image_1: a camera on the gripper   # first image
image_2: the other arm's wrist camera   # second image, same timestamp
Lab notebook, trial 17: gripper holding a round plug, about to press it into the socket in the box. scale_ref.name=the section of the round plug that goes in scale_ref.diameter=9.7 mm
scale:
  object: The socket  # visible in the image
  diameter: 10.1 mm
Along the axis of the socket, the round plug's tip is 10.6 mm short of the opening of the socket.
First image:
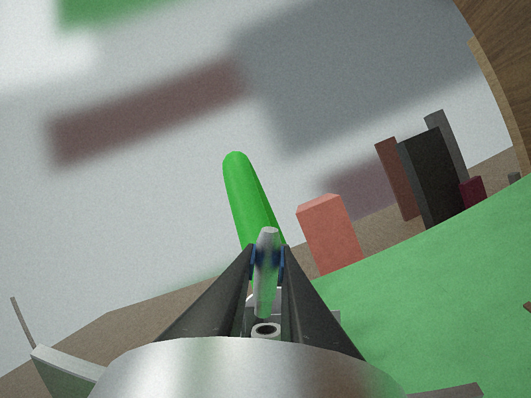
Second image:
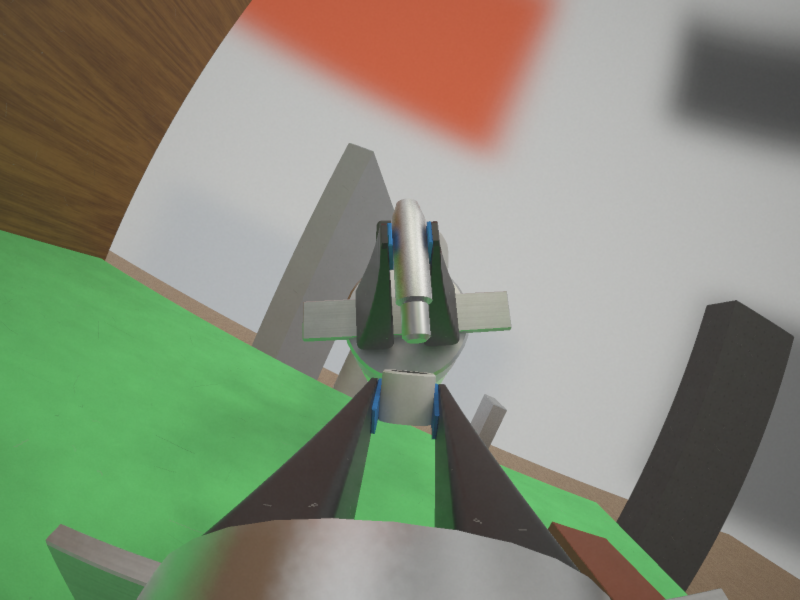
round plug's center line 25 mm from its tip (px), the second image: (411, 272)
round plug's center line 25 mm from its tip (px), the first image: (265, 278)
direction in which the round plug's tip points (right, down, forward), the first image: [-0.07, 0.96, 0.27]
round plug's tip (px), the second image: (416, 341)
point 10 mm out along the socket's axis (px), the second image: (412, 342)
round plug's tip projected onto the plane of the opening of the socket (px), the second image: (413, 372)
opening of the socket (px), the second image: (409, 372)
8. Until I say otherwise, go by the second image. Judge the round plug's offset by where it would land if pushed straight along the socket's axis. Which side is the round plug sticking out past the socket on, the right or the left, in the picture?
right
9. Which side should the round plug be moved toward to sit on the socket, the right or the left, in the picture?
left
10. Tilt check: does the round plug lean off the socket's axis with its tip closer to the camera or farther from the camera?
closer
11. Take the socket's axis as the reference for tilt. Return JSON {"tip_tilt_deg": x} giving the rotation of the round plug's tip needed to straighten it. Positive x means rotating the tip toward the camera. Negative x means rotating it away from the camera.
{"tip_tilt_deg": -12}
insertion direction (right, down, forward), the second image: [-0.09, 0.99, -0.11]
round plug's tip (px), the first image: (262, 315)
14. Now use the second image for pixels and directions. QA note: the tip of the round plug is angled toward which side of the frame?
Right
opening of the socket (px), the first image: (266, 329)
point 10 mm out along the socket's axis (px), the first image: (265, 314)
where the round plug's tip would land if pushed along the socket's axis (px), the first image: (263, 330)
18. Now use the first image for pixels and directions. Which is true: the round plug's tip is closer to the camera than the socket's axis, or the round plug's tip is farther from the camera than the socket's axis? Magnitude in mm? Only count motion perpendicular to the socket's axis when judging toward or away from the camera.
1.2 mm closer
